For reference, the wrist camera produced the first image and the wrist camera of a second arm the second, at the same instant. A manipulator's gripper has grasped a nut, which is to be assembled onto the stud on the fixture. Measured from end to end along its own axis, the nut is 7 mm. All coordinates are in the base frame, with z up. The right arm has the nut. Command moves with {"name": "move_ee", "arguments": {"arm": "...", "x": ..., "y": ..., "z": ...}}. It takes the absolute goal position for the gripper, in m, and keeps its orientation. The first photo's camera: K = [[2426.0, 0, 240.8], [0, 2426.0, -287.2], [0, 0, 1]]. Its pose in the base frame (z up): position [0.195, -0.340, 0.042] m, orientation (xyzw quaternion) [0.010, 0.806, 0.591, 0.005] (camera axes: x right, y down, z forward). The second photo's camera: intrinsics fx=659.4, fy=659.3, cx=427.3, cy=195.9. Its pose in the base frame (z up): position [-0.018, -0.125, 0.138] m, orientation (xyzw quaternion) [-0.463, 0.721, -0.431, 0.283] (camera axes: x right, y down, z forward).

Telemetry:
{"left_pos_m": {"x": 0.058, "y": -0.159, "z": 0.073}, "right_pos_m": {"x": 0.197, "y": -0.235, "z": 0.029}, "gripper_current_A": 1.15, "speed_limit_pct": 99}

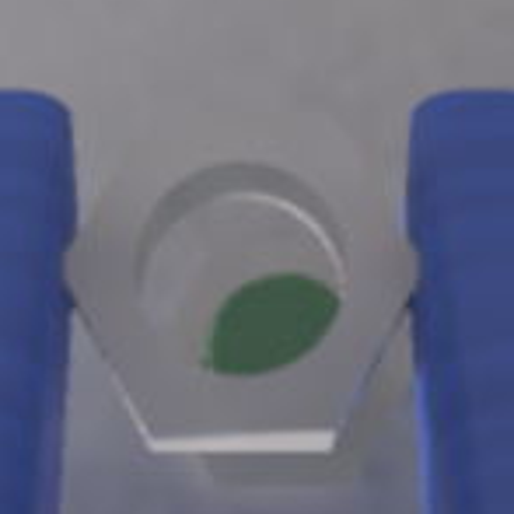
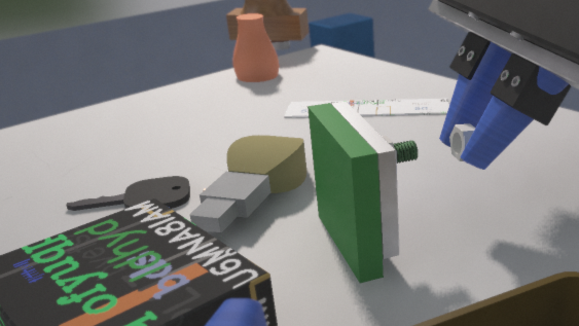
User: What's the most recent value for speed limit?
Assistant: 99%

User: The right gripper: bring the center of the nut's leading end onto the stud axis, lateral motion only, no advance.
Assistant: {"name": "move_ee", "arguments": {"arm": "right", "x": 0.195, "y": -0.235, "z": 0.030}}

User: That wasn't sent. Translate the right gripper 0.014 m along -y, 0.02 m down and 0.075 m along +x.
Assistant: {"name": "move_ee", "arguments": {"arm": "right", "x": 0.272, "y": -0.249, "z": 0.009}}
